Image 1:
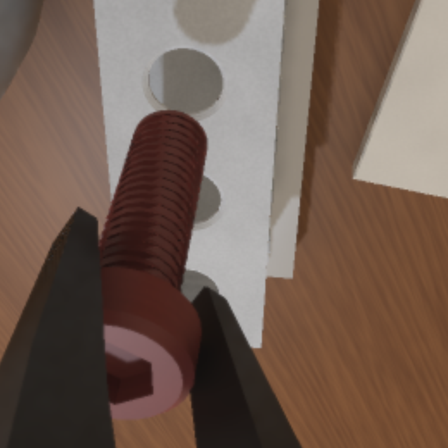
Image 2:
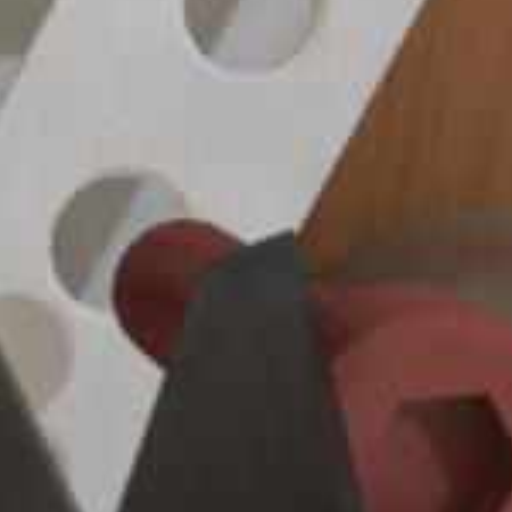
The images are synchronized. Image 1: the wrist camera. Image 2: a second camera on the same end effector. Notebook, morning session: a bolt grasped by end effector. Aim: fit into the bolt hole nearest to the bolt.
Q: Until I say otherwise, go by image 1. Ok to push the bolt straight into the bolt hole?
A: Yes. It's lined up and straight, so push it straight in.
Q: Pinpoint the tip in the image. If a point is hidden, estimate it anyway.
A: (170, 140)
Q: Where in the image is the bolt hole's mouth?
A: (184, 85)
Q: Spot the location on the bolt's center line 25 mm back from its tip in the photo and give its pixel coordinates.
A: (151, 217)
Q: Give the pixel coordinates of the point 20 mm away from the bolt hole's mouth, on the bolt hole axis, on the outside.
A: (172, 134)
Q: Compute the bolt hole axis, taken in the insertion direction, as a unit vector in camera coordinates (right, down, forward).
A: [0.19, -0.66, 0.73]
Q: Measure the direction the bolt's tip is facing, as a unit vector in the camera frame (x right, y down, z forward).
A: [0.19, -0.66, 0.73]
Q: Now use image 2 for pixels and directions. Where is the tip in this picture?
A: (179, 288)
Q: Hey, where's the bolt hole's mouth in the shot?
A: (121, 247)
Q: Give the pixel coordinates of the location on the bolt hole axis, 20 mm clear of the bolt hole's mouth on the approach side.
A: (172, 283)
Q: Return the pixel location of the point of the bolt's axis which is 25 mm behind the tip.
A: (260, 347)
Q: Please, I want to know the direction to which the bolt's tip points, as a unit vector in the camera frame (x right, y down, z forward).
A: [-0.34, -0.27, 0.90]
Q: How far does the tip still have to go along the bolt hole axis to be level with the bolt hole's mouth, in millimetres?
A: 22 mm
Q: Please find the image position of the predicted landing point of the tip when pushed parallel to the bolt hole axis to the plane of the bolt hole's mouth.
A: (121, 247)
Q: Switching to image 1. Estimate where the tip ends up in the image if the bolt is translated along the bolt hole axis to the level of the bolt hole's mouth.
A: (184, 85)
